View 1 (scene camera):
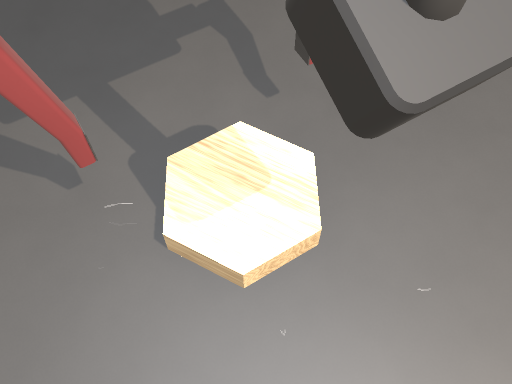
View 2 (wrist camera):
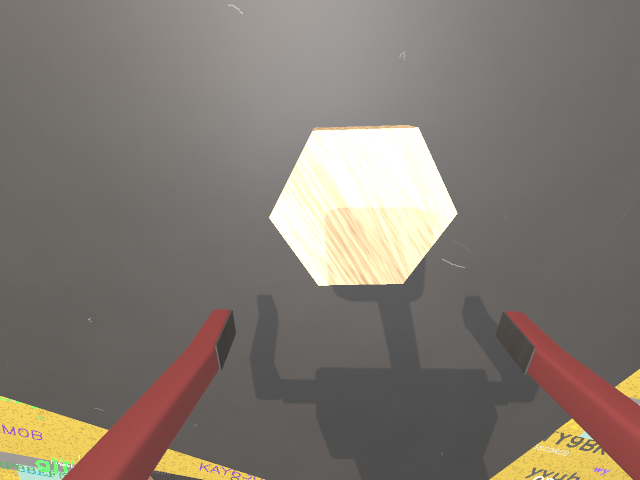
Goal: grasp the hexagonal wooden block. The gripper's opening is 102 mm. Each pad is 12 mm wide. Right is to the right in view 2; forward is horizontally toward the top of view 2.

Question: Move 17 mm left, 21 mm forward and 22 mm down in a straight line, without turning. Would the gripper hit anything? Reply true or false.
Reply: false
